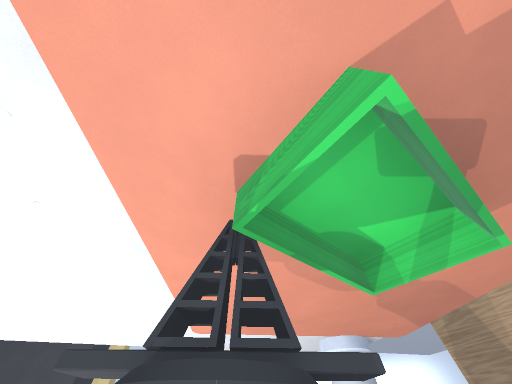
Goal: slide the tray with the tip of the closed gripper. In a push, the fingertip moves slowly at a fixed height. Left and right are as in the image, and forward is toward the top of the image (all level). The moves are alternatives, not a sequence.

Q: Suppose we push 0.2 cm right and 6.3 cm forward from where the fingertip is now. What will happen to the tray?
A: It slides, and turns clockwise by about 25° (seen from above).

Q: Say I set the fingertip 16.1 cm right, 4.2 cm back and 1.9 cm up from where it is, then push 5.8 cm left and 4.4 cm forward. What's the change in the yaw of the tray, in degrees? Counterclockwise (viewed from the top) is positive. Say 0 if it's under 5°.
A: 0

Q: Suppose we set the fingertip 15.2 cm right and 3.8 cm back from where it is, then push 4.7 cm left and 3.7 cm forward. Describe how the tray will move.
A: It slides along with almost no turn.
